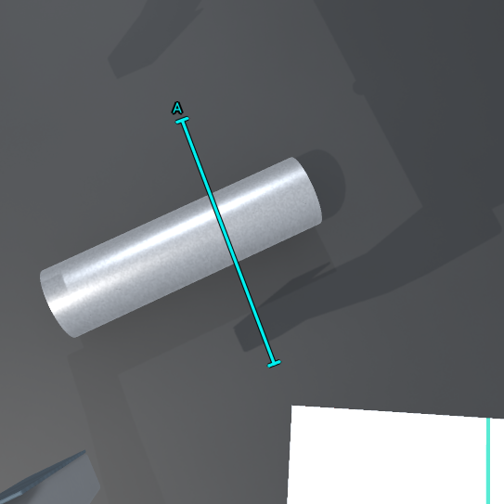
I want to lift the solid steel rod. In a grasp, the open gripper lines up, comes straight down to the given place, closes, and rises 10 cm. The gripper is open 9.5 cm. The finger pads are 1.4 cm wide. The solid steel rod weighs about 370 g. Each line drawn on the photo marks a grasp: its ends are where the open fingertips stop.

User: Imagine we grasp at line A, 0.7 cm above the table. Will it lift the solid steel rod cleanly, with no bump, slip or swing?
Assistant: Yes.
